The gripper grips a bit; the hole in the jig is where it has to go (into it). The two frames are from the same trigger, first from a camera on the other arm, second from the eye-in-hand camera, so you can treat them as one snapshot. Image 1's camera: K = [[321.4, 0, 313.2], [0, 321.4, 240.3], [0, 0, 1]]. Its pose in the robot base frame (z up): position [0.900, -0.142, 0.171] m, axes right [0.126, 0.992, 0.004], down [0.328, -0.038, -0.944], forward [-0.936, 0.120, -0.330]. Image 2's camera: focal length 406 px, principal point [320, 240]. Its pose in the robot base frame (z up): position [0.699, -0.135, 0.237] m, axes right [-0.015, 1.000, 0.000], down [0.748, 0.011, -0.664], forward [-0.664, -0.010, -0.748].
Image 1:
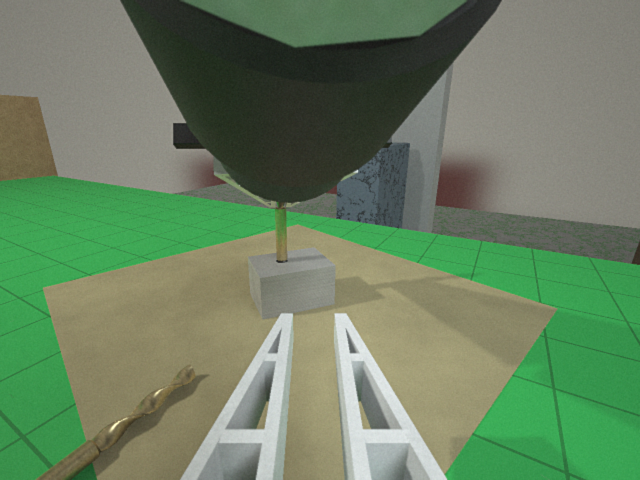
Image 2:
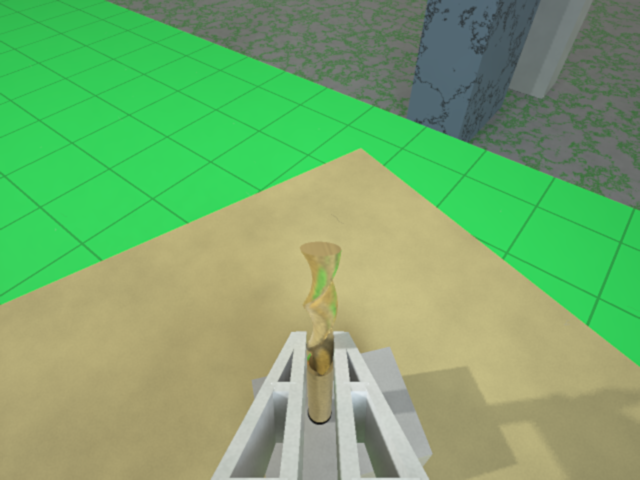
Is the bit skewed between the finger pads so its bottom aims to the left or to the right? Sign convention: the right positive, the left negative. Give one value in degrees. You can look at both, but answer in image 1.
0
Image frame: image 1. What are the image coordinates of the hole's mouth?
[281, 260]
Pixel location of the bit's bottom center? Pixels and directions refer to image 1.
[282, 259]
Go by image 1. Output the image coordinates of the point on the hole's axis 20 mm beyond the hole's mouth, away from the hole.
[281, 239]
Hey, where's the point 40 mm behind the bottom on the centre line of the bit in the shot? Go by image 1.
[280, 214]
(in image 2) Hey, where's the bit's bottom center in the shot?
[319, 411]
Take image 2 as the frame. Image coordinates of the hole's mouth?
[319, 412]
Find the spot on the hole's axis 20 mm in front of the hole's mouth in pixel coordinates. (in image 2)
[319, 394]
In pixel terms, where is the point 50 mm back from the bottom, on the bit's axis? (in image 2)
[320, 356]
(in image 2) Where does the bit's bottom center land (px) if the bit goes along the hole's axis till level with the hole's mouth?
[319, 412]
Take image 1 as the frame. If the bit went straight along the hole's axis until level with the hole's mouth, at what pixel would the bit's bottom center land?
[282, 260]
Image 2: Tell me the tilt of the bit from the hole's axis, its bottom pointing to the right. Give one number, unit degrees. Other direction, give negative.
0
